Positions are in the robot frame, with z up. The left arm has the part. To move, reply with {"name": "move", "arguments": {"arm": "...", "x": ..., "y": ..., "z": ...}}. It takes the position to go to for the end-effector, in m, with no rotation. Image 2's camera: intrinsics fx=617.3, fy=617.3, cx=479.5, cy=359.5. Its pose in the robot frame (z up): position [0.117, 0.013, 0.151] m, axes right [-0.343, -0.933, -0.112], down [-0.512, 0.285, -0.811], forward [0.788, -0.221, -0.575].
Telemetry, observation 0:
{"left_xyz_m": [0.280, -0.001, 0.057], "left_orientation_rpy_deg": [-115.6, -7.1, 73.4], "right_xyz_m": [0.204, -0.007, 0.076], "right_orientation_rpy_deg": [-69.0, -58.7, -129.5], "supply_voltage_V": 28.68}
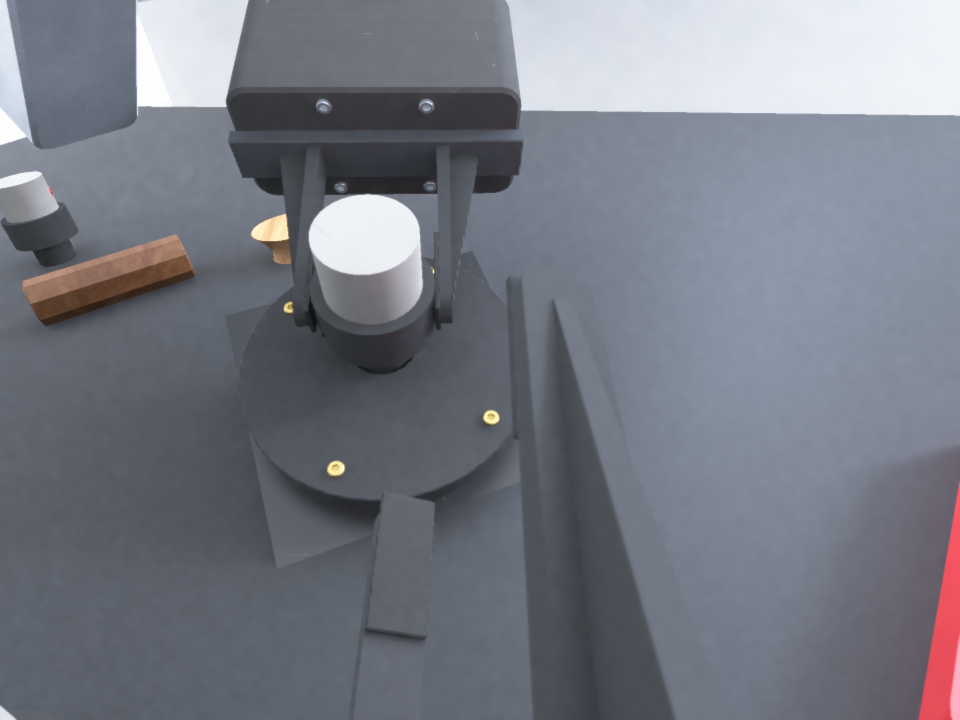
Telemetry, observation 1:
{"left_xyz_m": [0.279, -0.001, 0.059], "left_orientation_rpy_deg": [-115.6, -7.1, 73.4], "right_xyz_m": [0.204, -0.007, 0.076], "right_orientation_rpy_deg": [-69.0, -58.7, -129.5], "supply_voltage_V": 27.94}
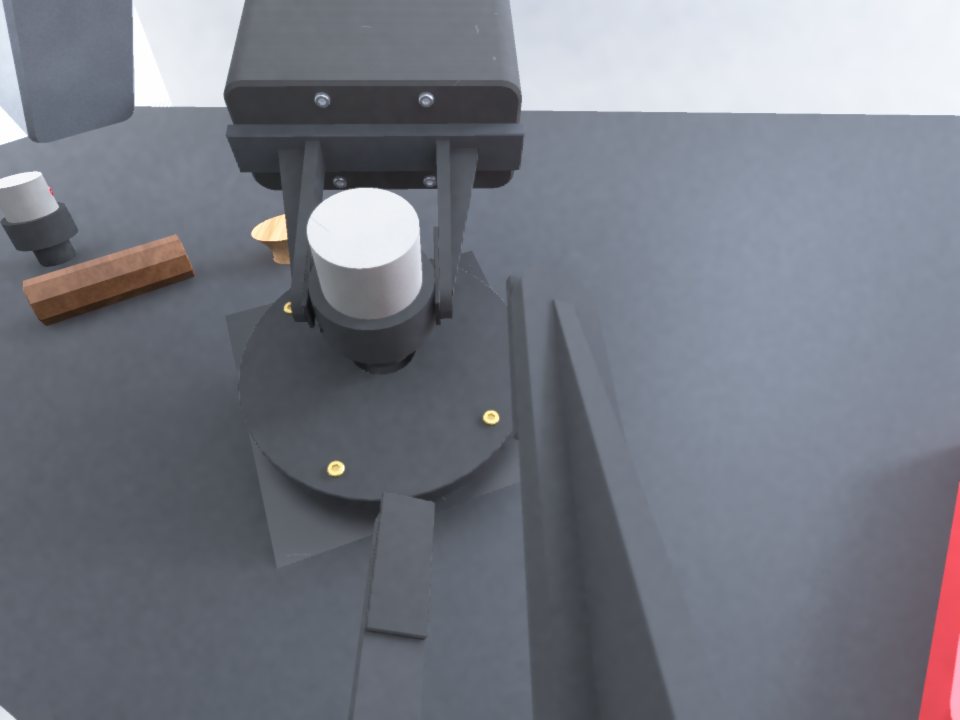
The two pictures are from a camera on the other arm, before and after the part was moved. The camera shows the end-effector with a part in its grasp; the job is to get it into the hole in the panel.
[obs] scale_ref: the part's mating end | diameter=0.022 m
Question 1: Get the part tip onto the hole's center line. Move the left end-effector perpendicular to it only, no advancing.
{"name": "move", "arguments": {"arm": "left", "x": 0.279, "y": -0.001, "z": 0.059}}

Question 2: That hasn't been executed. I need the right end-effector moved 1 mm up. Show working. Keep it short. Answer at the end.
Now at [0.204, -0.007, 0.076]
Move by [0.000, 0.000, 0.001]
x: 0.204 + 0.000 = 0.204
y: -0.007 + 0.000 = -0.007
z: 0.076 + 0.001 = 0.077
Answer: {"name": "move", "arguments": {"arm": "right", "x": 0.204, "y": -0.007, "z": 0.077}}

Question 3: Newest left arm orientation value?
[-115.6, -7.1, 73.4]
